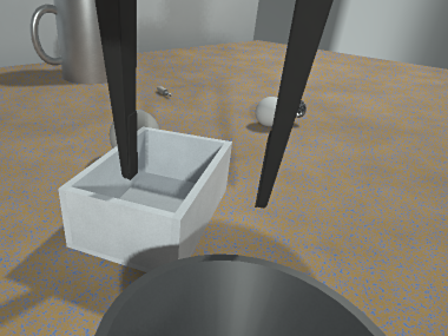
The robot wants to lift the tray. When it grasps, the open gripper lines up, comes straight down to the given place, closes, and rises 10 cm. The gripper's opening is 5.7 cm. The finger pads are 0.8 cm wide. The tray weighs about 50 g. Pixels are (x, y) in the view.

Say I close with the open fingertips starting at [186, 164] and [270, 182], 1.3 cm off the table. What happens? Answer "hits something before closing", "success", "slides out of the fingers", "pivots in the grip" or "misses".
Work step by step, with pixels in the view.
Way in: a finger hits the tray at [187, 134].
Answer: hits something before closing
